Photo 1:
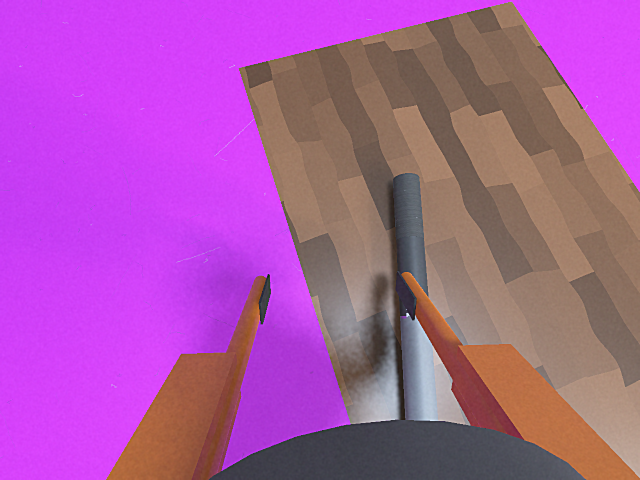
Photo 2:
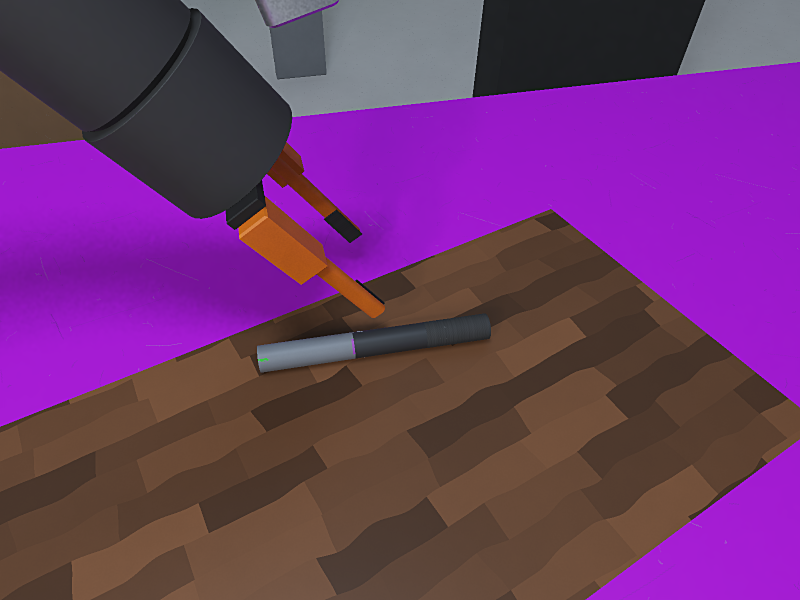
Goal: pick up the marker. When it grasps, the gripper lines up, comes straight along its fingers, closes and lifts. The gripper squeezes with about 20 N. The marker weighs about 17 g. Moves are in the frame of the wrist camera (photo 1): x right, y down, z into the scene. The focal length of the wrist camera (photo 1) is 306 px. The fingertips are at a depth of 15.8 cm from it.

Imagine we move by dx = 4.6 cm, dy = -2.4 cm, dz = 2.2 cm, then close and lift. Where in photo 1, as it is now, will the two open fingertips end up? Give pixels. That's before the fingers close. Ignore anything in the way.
(354, 237) and (464, 235)

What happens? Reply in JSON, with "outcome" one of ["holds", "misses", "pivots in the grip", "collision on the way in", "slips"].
{"outcome": "holds"}

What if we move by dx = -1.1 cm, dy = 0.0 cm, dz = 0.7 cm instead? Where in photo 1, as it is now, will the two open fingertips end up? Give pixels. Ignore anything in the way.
(252, 281) and (372, 278)

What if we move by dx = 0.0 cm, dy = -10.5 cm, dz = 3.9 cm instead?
(280, 110) and (381, 109)

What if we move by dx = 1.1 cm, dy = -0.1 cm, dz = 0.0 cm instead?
(292, 281) and (417, 278)

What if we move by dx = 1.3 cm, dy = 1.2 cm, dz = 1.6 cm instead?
(298, 301) and (412, 298)

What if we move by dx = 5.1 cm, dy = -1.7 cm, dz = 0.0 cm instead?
(370, 251) and (495, 248)

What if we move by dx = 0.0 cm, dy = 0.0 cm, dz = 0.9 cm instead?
(273, 281) and (391, 278)

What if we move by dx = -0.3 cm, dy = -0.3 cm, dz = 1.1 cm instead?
(268, 275) and (386, 272)
